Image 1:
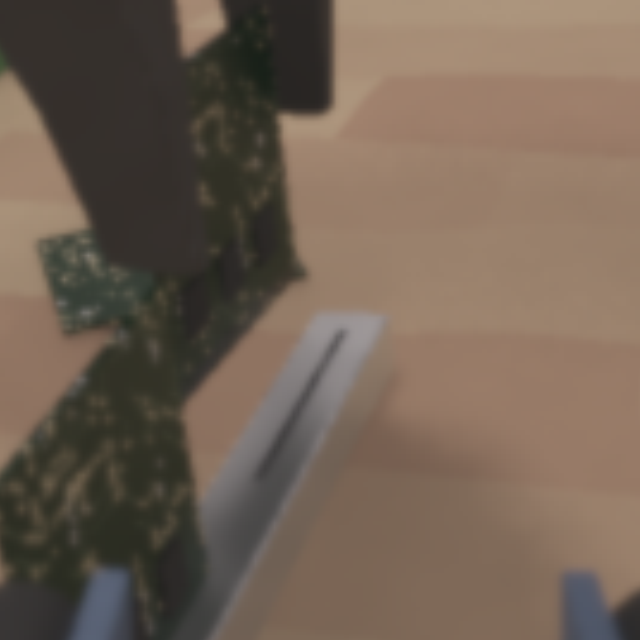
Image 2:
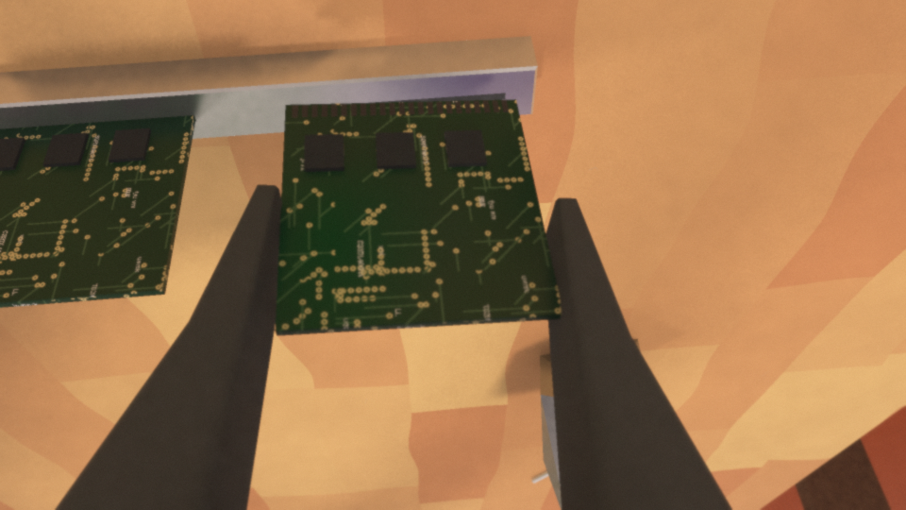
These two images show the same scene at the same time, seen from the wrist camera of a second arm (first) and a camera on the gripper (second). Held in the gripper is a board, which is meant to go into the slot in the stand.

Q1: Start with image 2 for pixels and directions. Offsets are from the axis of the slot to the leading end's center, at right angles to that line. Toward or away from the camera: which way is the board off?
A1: Toward the camera
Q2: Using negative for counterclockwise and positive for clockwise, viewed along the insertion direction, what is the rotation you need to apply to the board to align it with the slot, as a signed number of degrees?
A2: -5°
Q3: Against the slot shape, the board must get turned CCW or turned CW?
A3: CCW
